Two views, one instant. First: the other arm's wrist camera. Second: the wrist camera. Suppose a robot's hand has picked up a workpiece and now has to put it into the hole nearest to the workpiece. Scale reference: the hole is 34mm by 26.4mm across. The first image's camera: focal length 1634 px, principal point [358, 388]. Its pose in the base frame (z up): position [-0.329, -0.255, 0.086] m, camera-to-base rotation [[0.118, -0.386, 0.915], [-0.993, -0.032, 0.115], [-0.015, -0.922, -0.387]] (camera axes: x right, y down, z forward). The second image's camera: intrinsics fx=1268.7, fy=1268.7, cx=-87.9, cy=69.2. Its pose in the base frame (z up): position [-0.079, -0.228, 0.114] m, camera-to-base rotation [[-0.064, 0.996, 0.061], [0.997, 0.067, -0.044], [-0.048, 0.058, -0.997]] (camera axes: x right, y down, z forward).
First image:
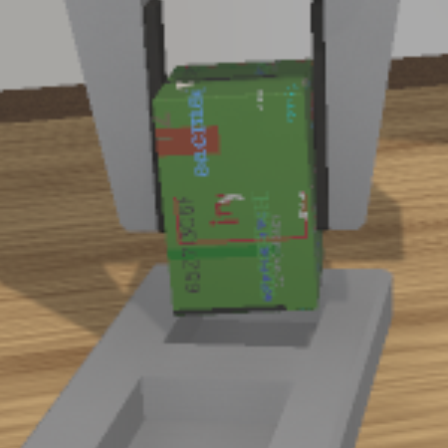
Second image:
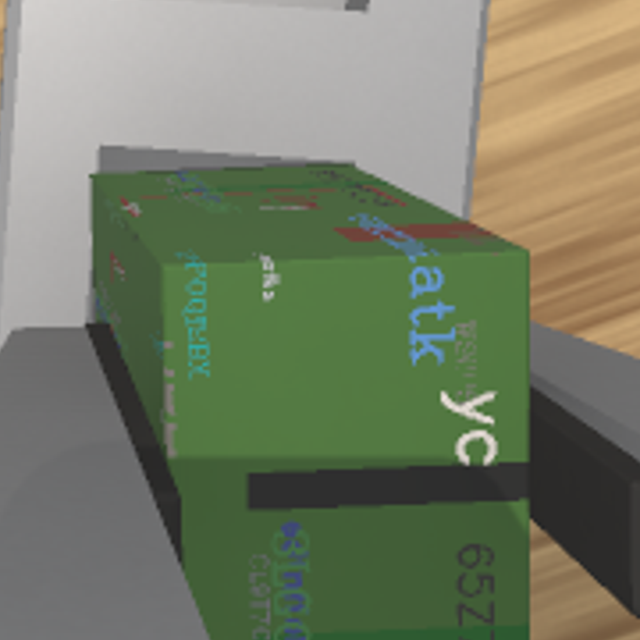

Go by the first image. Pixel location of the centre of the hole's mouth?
[252, 312]

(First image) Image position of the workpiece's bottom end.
[252, 285]

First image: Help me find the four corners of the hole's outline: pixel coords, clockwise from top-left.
[201, 280], [334, 284], [308, 347], [162, 343]

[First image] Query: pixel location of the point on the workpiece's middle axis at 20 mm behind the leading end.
[244, 179]

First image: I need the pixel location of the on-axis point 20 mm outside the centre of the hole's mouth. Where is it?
[247, 208]

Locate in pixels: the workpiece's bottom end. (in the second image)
[221, 330]

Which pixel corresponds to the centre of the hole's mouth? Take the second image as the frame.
[213, 315]

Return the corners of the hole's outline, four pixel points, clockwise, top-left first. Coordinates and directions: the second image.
[99, 144], [355, 162], [327, 484], [75, 463]

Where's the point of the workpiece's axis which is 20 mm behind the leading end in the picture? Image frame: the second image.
[276, 399]

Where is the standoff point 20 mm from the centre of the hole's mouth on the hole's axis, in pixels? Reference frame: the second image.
[256, 371]

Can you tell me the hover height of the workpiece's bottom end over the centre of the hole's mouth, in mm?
5

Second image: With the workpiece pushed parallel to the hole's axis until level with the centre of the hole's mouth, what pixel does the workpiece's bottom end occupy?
[211, 317]

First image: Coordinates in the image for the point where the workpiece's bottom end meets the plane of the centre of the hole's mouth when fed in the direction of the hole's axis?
[253, 311]

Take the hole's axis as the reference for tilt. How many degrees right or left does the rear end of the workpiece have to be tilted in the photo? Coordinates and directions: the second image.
2° left.

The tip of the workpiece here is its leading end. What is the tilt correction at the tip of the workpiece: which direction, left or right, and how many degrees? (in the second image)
Right, 2°

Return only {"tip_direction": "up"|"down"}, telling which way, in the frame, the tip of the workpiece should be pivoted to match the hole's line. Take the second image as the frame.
{"tip_direction": "down"}

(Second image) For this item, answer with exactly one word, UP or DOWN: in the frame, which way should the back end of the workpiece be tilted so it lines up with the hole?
UP

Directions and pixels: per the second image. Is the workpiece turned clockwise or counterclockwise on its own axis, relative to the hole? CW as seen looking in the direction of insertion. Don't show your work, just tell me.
counterclockwise

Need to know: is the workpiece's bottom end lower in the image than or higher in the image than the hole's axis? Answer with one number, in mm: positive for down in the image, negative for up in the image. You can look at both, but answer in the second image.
0

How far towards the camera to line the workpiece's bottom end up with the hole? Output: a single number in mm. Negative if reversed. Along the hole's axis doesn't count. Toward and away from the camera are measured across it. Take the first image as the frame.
0

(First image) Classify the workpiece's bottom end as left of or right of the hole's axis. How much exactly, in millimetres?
0 mm
